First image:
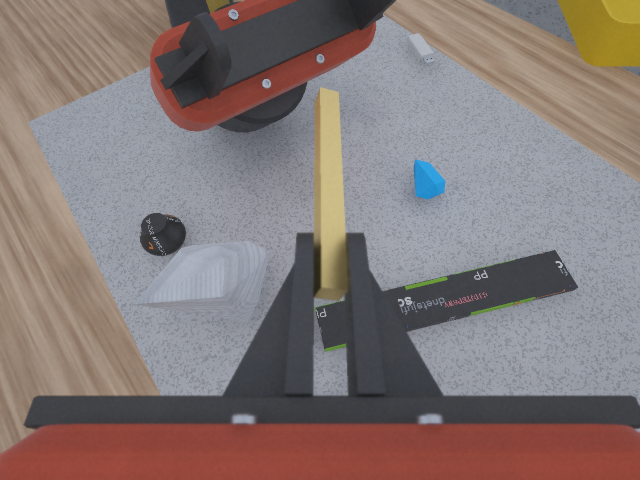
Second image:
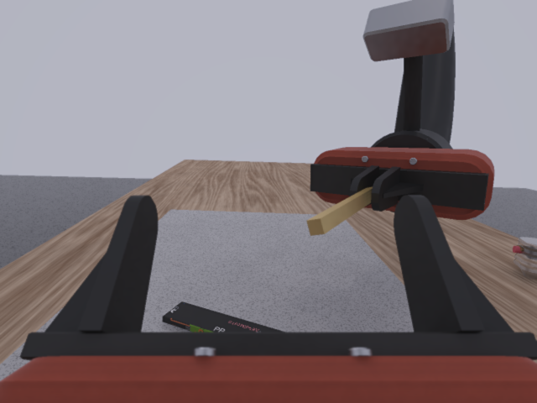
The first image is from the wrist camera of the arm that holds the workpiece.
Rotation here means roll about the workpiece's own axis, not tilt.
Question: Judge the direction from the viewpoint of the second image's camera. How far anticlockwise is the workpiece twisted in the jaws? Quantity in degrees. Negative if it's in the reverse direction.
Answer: +17
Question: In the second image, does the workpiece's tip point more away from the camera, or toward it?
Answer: Toward
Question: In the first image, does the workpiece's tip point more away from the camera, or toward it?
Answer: Away
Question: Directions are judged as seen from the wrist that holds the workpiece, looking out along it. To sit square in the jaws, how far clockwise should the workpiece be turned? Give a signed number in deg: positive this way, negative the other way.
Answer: -17
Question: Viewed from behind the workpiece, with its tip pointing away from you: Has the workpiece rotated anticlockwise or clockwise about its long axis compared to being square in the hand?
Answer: Clockwise
